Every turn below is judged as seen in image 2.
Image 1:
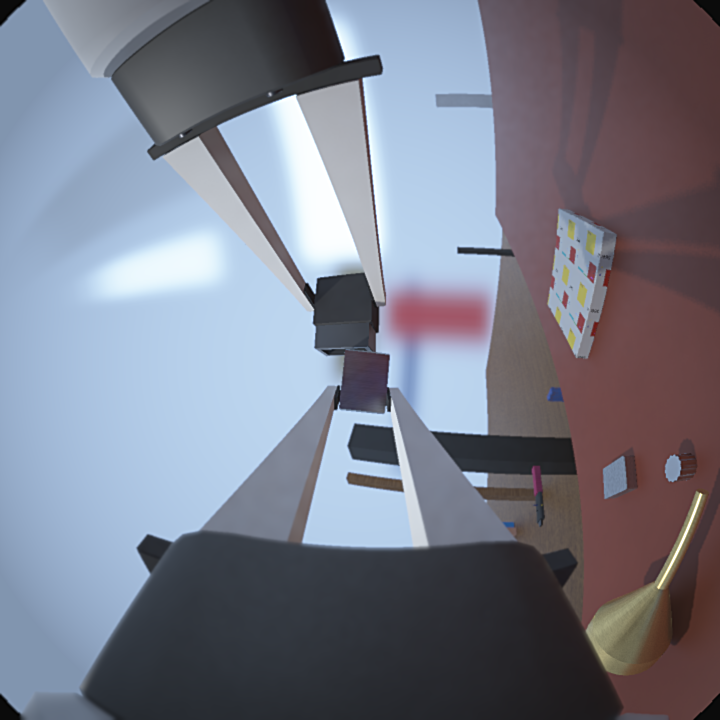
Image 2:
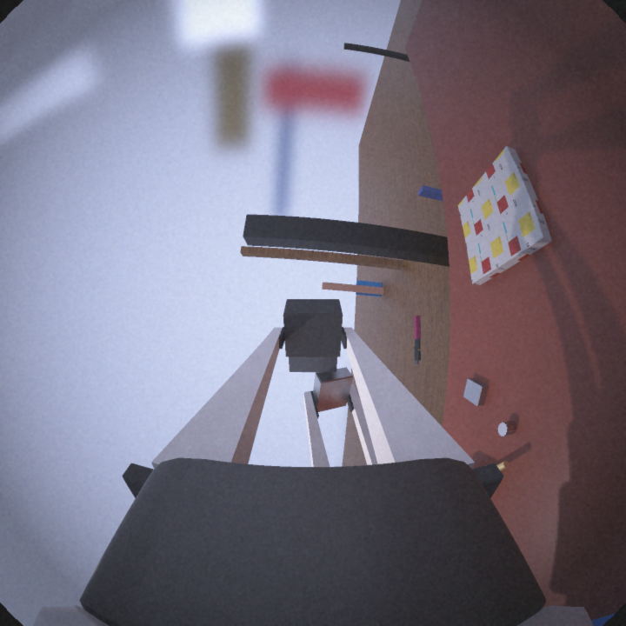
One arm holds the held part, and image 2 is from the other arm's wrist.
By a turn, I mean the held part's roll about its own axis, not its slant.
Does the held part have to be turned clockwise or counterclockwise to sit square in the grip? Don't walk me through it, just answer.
clockwise
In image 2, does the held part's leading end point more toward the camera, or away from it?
toward
